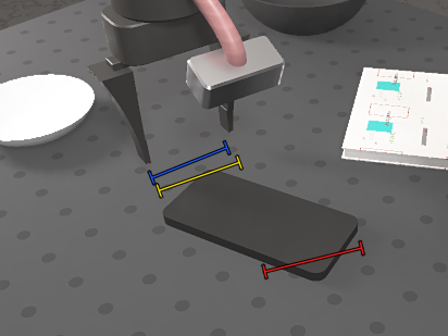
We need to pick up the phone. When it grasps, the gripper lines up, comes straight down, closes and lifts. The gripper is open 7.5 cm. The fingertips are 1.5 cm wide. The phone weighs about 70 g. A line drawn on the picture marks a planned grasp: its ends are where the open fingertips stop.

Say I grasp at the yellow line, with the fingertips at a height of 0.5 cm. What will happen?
It slips out as the fingers close.
